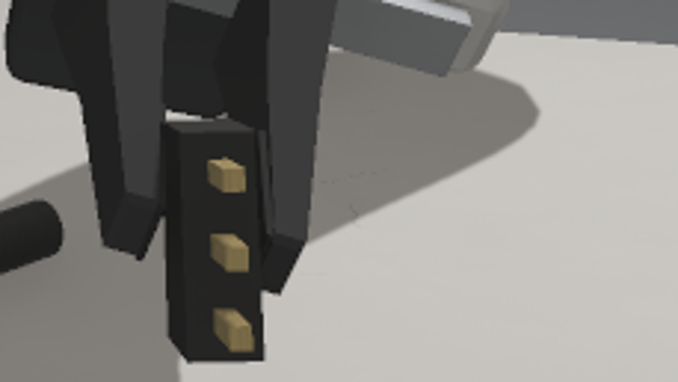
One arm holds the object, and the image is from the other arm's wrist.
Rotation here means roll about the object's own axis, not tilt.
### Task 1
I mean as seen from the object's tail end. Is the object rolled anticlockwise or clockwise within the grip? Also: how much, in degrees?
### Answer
16° clockwise
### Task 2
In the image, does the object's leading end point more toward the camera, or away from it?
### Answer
toward
